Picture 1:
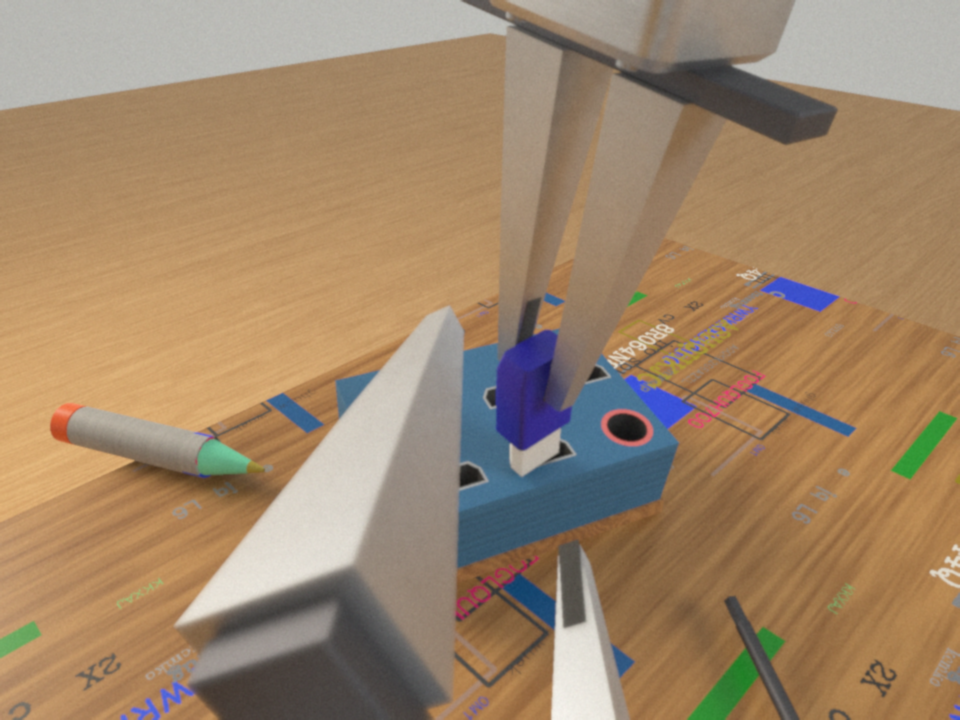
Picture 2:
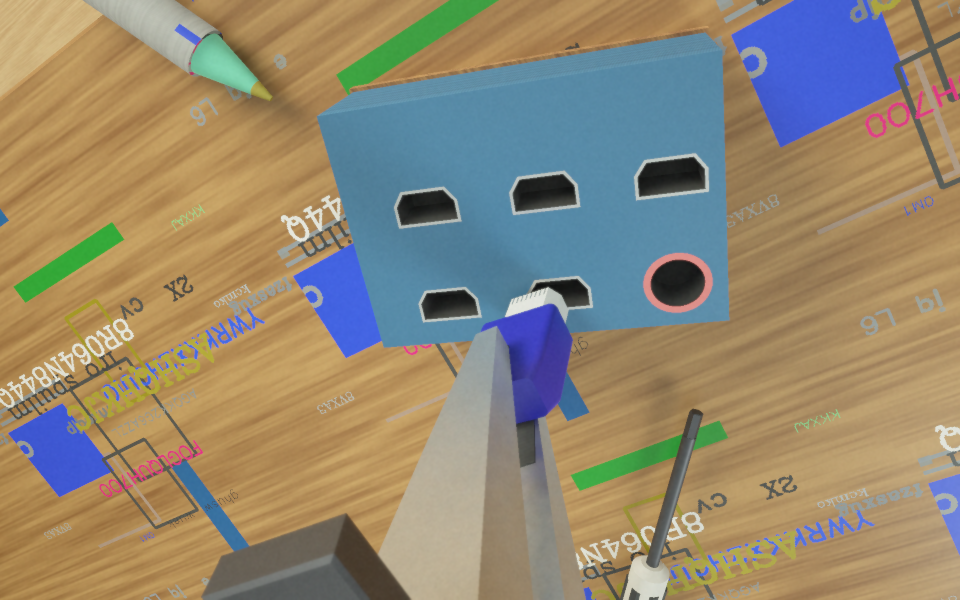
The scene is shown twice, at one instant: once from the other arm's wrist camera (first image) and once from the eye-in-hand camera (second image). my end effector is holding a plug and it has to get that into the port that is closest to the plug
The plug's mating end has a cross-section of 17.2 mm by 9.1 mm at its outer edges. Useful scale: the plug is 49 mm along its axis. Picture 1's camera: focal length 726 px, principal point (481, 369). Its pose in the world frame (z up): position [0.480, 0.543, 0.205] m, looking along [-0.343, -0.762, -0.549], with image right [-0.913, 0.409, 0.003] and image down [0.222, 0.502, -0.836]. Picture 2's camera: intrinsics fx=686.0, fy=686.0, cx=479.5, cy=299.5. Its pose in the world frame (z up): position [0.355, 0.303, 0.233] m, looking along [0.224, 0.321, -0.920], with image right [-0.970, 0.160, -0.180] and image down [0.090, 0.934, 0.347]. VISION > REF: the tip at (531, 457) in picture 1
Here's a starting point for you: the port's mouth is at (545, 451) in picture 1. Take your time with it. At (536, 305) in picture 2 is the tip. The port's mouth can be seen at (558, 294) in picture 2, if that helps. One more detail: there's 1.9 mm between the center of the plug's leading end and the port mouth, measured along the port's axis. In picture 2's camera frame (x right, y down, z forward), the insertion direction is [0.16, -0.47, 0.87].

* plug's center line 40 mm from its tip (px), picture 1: (536, 371)
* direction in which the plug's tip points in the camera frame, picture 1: [0.01, 0.74, 0.67]
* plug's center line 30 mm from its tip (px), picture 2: (518, 361)
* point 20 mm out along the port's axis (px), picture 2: (554, 328)
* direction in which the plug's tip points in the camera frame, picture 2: [0.22, -0.48, 0.85]
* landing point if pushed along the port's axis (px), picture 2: (536, 302)
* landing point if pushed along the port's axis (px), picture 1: (530, 460)
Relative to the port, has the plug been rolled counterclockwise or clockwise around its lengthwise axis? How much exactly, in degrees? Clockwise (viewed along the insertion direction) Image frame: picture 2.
counterclockwise, 15.6°
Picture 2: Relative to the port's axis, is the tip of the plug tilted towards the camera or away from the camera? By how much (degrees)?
towards, 1.1°
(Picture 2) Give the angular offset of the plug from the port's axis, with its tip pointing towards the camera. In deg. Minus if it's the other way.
1.1
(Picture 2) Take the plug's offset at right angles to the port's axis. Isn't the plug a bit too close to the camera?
No
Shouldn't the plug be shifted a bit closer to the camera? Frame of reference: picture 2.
Yes
